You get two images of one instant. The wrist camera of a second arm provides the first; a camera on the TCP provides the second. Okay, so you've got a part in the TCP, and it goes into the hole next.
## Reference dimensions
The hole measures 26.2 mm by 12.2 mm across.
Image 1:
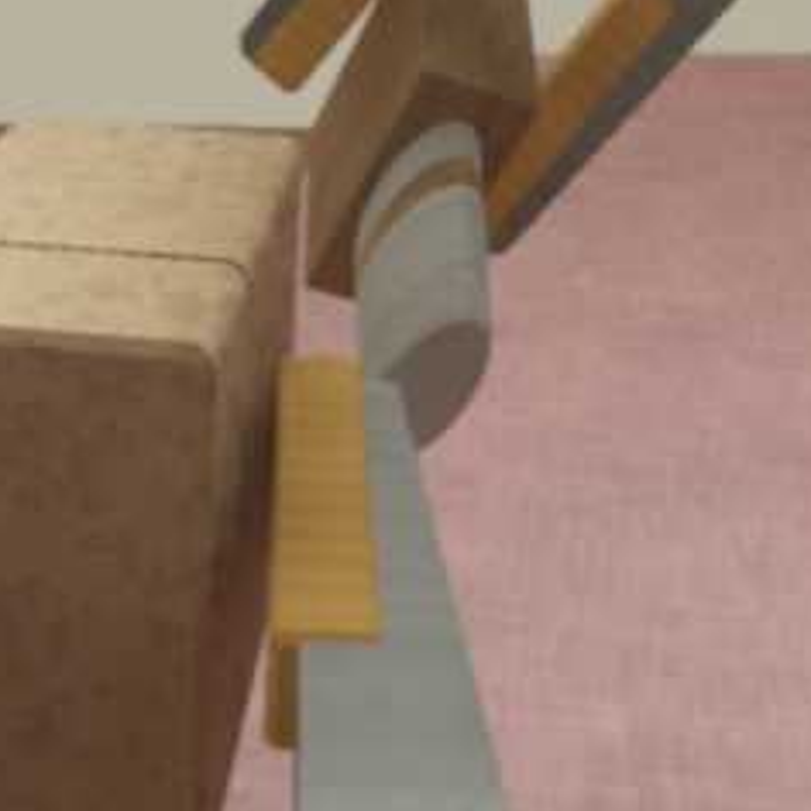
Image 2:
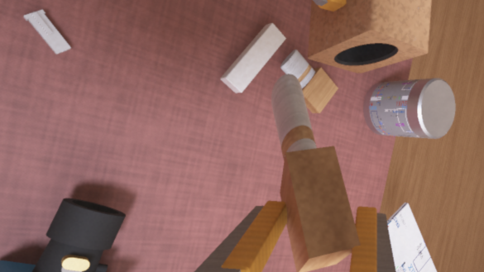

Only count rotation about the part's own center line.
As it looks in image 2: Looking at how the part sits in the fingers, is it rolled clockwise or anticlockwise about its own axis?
clockwise
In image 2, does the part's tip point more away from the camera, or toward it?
away
